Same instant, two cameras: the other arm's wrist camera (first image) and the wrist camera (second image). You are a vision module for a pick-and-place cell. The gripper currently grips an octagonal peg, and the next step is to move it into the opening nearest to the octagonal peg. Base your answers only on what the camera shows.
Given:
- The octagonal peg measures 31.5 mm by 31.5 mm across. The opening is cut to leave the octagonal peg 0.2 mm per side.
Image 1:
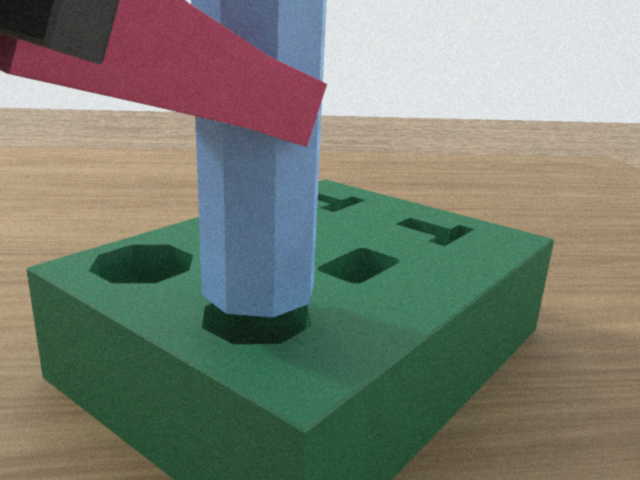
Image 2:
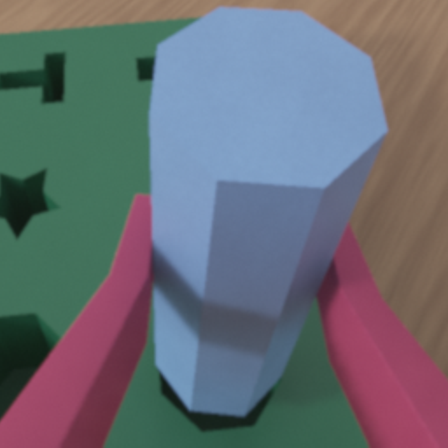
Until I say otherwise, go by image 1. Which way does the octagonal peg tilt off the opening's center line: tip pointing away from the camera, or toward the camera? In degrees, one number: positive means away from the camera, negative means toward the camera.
2
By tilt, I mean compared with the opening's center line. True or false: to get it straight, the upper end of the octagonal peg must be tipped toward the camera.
False
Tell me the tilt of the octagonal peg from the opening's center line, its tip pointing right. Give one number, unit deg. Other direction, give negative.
0
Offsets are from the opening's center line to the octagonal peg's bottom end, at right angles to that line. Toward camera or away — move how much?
0.7 mm toward the camera.
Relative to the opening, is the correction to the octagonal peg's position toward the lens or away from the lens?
Toward the lens
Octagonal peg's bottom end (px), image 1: (259, 288)
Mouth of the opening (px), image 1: (256, 316)
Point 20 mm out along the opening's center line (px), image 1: (257, 255)
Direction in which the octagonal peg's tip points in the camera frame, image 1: [-0.05, 0.92, 0.39]
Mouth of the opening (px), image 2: (217, 359)
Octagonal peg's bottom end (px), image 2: (218, 342)
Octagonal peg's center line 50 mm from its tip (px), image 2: (233, 256)
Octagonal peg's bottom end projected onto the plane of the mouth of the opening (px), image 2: (216, 354)
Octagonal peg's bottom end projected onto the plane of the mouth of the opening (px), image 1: (259, 314)
